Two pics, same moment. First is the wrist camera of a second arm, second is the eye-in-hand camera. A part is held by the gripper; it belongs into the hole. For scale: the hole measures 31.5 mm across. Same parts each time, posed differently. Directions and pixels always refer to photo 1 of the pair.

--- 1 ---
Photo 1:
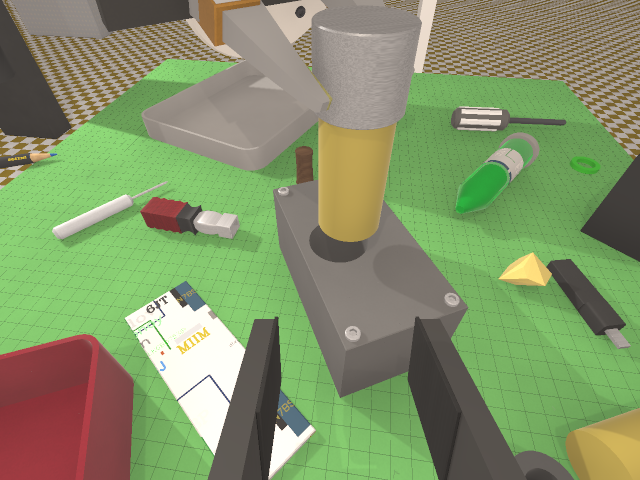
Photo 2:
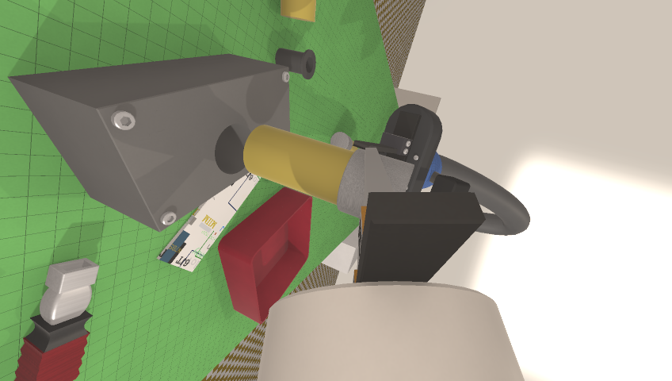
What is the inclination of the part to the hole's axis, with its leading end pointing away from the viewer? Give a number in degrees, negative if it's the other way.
0

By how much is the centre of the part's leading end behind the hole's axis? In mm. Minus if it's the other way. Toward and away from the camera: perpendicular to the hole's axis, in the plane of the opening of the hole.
-2

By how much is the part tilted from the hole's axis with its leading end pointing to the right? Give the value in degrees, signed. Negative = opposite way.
0
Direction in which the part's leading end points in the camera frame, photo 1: [0.00, 0.70, 0.72]
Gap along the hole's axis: 16 mm

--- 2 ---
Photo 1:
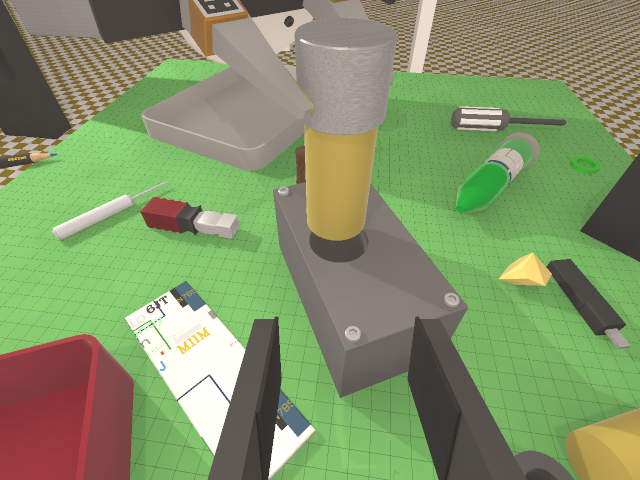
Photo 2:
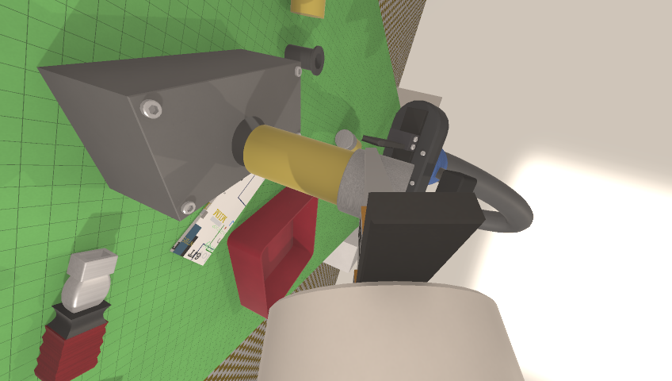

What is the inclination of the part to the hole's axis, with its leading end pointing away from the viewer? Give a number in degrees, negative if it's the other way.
0

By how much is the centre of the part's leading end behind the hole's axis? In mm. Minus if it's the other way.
+4

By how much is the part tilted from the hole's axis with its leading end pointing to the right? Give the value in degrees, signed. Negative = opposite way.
0
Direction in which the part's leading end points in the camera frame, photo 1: [0.00, 0.70, 0.72]
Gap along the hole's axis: 11 mm

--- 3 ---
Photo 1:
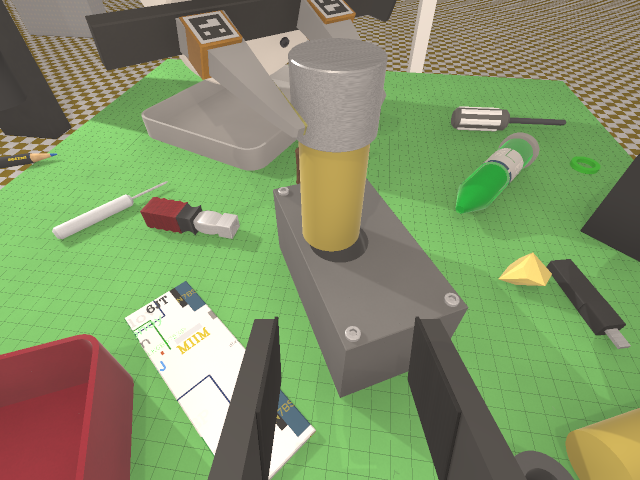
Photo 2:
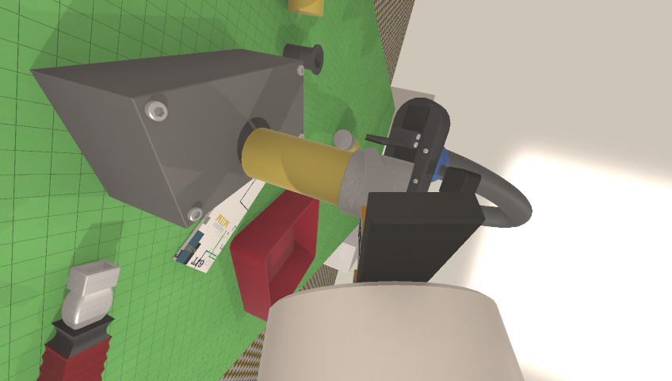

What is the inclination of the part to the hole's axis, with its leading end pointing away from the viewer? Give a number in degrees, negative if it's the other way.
0

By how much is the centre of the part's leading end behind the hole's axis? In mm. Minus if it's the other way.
+2

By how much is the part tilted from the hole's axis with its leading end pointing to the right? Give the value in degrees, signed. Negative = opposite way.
0
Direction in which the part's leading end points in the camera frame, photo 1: [0.00, 0.70, 0.72]
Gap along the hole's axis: 5 mm
